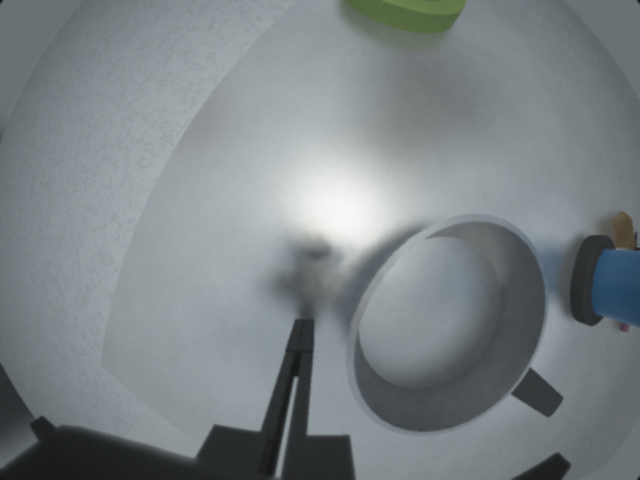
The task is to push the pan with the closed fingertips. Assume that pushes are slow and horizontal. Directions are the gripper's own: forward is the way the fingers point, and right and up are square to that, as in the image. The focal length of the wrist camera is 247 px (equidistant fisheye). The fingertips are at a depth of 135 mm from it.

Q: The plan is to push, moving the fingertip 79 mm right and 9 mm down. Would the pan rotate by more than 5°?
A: Yes.

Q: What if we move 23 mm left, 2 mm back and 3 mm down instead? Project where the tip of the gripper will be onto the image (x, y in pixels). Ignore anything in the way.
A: (265, 335)

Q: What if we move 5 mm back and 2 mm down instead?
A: (304, 337)
